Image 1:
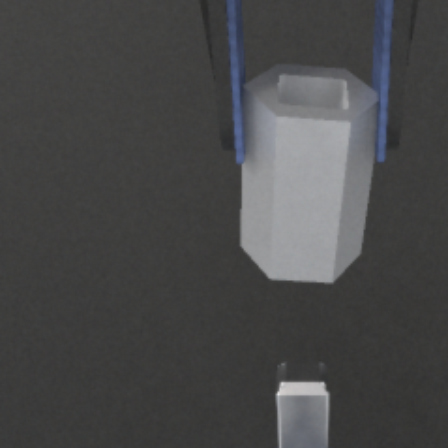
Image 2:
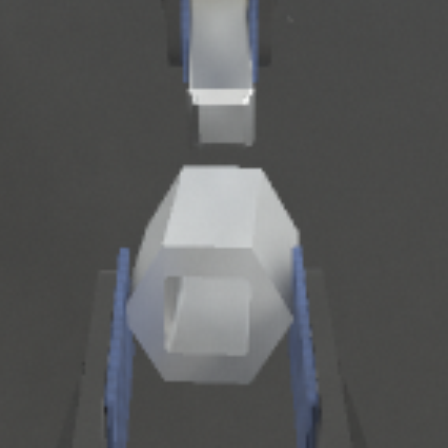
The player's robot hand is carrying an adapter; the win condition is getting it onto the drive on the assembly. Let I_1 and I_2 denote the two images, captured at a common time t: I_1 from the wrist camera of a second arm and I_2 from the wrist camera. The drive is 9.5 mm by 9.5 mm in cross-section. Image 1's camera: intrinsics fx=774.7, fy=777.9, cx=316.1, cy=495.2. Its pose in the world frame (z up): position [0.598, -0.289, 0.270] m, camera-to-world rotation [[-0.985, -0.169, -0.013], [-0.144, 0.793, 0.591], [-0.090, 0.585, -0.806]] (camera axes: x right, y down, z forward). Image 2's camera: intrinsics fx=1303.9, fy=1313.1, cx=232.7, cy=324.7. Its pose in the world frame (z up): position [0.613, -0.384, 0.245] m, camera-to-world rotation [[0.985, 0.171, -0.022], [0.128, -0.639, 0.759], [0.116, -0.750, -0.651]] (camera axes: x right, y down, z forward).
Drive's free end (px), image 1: (302, 372)
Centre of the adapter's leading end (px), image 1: (300, 251)
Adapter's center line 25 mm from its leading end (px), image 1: (312, 98)
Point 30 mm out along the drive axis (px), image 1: (300, 207)
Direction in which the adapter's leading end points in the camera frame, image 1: [-0.08, 0.64, 0.76]
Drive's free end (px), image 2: (220, 123)
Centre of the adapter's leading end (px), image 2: (222, 228)
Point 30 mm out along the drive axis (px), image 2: (223, 232)
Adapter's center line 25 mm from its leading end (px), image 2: (207, 312)
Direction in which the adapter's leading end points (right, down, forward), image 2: [0.06, -0.45, 0.89]
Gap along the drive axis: 20.5 mm
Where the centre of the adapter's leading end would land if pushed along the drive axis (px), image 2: (220, 155)
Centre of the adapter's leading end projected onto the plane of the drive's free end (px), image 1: (302, 357)
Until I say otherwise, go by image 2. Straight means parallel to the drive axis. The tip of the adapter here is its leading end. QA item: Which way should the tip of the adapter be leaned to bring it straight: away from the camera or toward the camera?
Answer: The tip should be leaned 8° toward the camera.
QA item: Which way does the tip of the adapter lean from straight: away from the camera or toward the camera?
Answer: The tip leans 8° away from the camera.
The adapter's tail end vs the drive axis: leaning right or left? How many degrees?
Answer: Left, 4 deg
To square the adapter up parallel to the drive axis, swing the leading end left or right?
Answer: Left
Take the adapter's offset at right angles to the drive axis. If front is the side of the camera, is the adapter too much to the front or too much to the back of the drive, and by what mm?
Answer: Too much to the back, 5.1 mm.
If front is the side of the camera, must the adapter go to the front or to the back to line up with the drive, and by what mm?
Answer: To the front, 5.1 mm.
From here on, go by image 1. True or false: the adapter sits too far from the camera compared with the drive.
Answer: True
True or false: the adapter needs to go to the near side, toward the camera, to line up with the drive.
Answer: True
